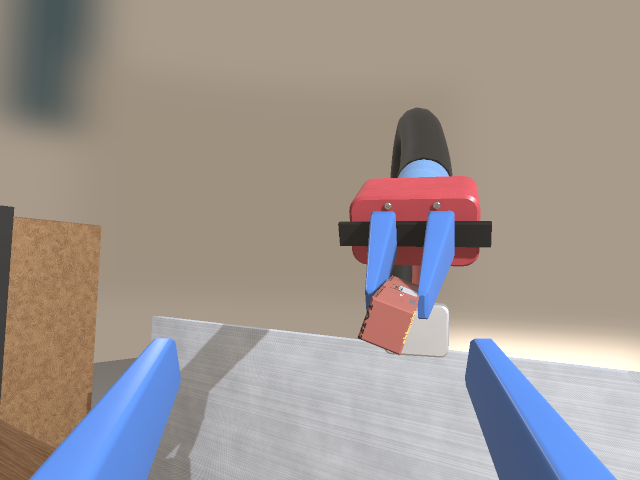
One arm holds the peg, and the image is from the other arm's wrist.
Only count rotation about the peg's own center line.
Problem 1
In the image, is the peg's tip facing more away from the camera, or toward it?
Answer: Toward
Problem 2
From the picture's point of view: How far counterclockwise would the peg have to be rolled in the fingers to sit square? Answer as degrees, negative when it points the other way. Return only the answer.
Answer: +19
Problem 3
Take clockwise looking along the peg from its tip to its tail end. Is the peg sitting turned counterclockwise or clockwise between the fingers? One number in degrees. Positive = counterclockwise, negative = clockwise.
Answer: -19
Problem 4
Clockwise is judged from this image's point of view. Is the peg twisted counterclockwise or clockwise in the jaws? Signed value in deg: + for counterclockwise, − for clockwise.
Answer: -19
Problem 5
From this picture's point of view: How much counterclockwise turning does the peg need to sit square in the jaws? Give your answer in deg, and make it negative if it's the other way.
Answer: +19
